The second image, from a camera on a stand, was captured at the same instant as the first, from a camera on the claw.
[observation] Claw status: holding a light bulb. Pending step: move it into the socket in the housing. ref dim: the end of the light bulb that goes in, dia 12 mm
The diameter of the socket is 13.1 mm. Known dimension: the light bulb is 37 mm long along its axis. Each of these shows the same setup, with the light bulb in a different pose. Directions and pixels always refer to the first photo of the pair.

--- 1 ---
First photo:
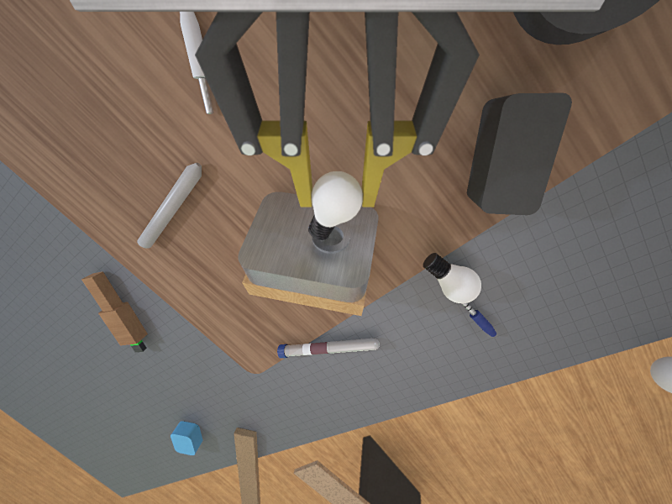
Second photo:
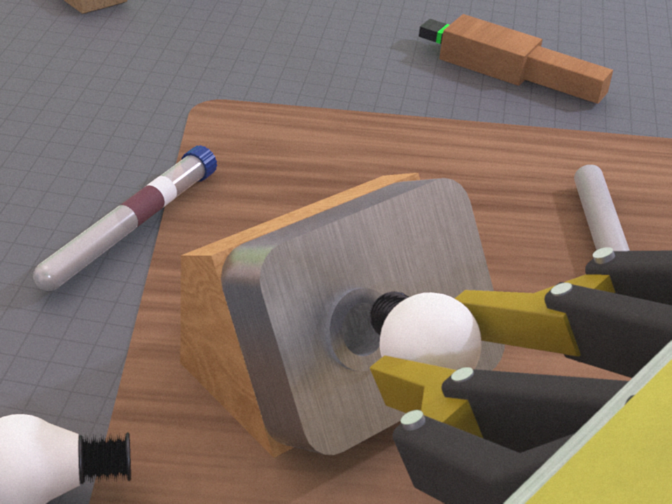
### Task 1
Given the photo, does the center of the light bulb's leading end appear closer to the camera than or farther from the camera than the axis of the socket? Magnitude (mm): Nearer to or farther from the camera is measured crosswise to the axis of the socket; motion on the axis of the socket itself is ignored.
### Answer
0.4 mm closer
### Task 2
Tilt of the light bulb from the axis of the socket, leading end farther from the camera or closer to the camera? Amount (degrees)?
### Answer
1.1 degrees closer
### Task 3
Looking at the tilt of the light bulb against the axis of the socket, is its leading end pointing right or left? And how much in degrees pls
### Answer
21.0 degrees left
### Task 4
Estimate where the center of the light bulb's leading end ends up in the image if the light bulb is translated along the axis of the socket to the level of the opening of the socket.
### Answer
[319, 236]
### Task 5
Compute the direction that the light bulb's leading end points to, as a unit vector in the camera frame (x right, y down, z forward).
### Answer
[-0.37, 0.52, 0.77]

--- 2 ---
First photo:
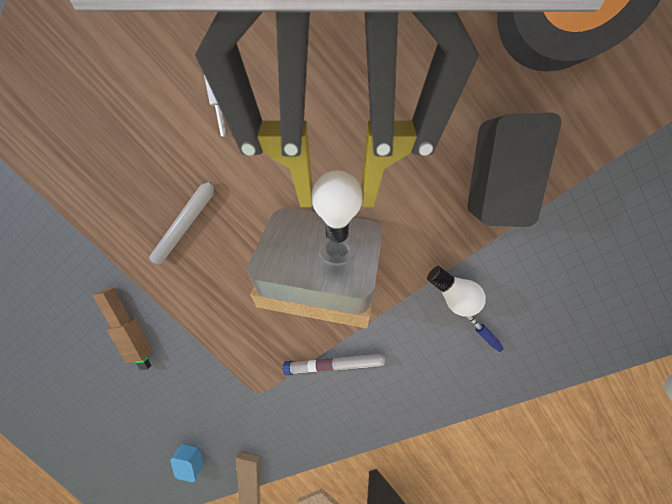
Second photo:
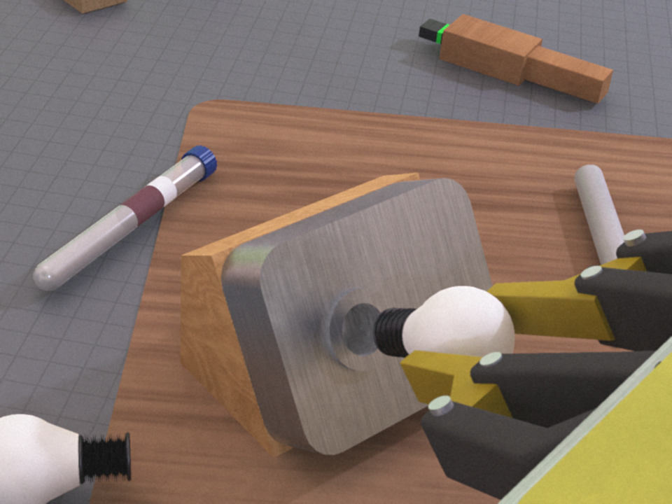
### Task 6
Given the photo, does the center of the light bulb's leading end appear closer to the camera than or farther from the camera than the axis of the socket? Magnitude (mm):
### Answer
0.0 mm
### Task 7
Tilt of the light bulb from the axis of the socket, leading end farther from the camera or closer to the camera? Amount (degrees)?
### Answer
0.0 degrees
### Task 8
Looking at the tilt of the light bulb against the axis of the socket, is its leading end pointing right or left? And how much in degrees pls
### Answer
0.0 degrees
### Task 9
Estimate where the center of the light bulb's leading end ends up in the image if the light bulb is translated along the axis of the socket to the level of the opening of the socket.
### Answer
[337, 248]
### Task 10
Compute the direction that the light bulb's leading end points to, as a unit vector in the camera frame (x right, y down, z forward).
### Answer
[0.00, 0.60, 0.80]
